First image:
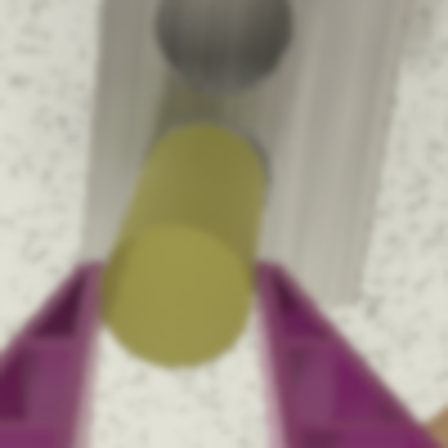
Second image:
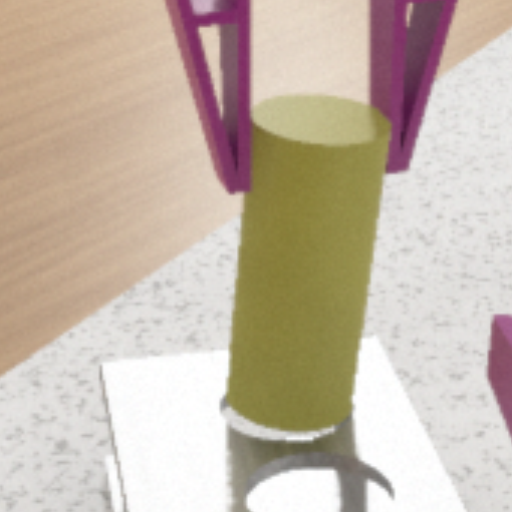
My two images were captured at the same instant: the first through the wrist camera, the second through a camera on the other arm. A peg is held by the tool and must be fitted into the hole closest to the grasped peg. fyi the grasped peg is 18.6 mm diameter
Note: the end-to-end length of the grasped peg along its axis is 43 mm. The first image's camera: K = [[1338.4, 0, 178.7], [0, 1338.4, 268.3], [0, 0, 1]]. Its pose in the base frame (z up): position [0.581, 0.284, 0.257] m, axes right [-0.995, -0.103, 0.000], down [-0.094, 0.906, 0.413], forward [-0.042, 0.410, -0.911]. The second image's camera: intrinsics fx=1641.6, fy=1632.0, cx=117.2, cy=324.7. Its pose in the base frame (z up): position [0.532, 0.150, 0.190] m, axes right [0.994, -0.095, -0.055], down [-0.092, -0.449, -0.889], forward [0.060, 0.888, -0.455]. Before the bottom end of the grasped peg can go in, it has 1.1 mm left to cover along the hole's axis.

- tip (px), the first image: (203, 184)
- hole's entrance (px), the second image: (286, 405)
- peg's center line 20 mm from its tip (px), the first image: (191, 230)
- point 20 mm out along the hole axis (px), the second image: (285, 282)
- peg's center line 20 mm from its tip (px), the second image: (302, 275)
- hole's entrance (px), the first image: (206, 181)
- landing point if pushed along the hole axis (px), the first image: (203, 181)

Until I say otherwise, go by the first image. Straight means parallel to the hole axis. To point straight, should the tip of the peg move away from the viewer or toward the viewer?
toward

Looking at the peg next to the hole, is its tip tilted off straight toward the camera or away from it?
Its tip is tilted off away from the camera.

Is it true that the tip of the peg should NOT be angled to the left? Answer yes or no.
no

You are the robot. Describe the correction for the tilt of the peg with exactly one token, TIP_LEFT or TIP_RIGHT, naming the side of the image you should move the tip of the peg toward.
TIP_LEFT
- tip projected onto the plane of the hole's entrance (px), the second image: (289, 404)
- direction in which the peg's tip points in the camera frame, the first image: [0.10, -0.37, 0.92]
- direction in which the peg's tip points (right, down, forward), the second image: [-0.05, 0.88, 0.47]
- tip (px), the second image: (289, 398)
